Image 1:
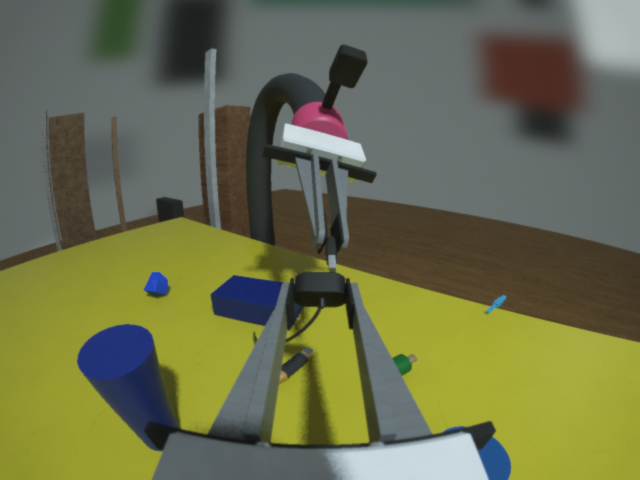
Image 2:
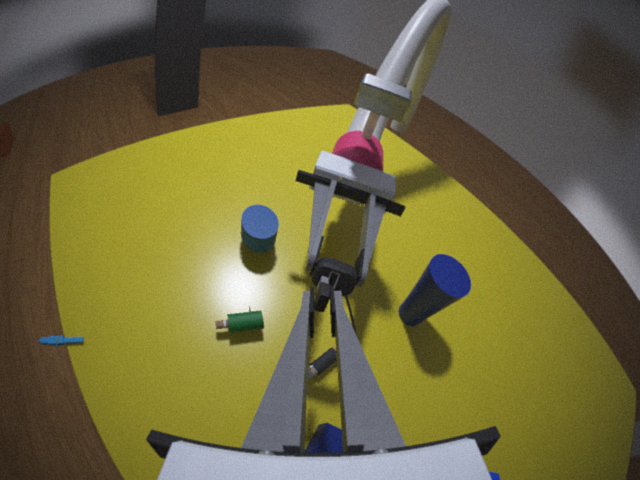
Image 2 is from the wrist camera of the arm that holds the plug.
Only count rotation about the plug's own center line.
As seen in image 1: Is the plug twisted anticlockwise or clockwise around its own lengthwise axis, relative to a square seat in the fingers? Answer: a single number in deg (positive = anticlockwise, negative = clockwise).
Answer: 20
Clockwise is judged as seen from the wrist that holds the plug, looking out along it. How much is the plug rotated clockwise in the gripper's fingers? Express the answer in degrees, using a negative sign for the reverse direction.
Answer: 20
